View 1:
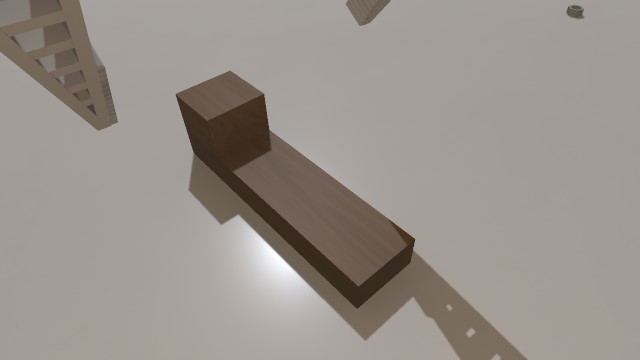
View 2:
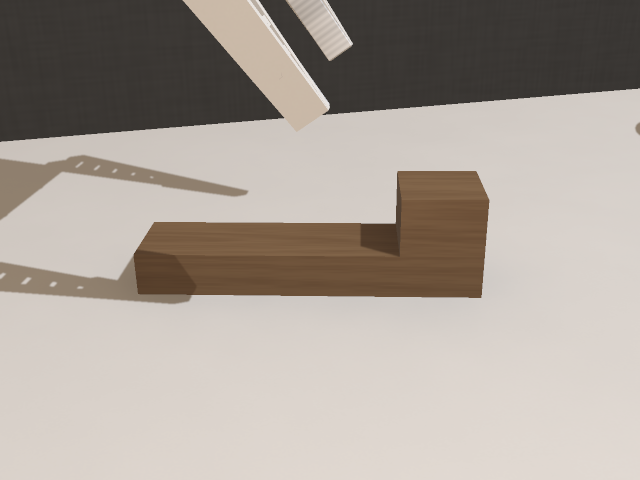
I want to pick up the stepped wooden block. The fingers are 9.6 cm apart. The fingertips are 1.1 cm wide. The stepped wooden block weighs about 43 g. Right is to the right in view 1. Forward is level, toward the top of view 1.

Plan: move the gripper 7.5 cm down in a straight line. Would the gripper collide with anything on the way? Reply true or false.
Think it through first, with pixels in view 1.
Path of the gripper's tip: (247, 55) to (271, 202)
Height above the table: 7.1 cm to -0.4 cm
After 7.0 cm, a finger hits the table at (361, 154).
Answer: true
